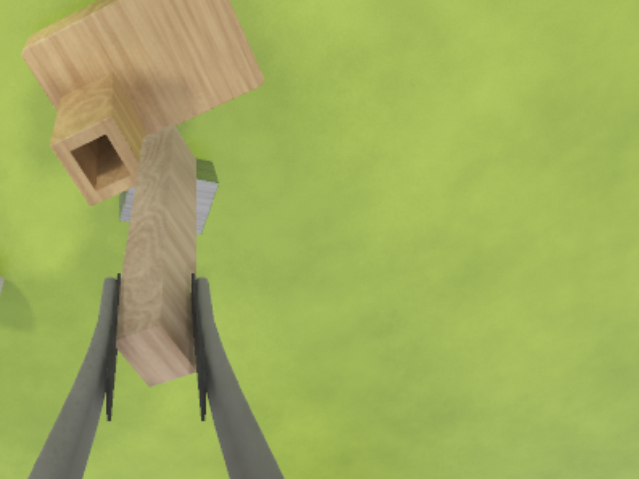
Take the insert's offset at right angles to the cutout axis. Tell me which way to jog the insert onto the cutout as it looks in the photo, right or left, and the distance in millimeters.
Left, 26.7 millimeters

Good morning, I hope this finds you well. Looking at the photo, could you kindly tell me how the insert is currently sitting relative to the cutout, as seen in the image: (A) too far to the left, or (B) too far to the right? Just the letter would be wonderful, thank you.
B

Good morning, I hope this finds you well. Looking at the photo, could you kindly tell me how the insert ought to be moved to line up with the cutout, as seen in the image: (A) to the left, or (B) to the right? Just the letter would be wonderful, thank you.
A

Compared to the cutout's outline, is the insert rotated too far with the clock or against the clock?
against

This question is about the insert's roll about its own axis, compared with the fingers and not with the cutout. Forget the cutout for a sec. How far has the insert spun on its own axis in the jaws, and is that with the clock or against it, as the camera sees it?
29.7 degrees against the clock

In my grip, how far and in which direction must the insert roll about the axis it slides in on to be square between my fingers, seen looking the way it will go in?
29.7° clockwise

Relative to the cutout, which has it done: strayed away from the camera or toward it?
toward

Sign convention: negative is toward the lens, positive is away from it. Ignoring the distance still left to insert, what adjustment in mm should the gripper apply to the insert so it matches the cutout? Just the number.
5.9

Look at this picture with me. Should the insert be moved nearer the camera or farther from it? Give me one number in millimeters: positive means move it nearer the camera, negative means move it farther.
-5.9 mm

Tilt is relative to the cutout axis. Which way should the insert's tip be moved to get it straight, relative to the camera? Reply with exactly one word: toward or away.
away

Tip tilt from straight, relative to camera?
3.4° toward the camera.

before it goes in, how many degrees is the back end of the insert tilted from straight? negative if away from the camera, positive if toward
-3.4°

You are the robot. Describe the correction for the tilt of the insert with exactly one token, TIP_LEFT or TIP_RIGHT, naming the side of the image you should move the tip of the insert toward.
TIP_LEFT

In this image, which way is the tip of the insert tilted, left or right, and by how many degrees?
Right, 7.0 degrees

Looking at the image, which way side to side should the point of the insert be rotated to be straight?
Left
